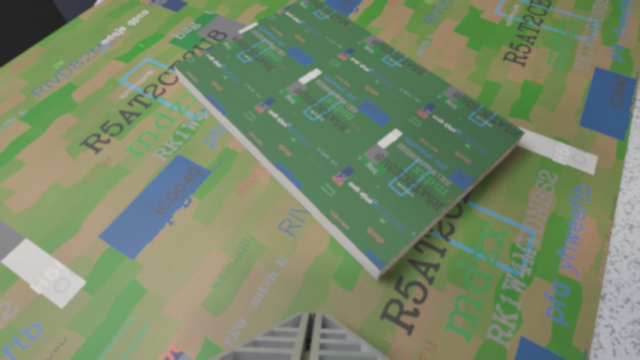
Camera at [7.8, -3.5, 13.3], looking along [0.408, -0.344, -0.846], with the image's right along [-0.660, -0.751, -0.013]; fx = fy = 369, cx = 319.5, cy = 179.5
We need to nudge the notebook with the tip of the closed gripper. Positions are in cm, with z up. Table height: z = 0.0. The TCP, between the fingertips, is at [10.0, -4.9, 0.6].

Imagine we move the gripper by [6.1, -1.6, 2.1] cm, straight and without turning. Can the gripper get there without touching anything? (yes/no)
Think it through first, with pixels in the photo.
Path of the gripper's tip: [312, 318] to [233, 143]
Height above the table: 0.6 cm to 2.7 cm
Nothing is in the way.
Answer: yes
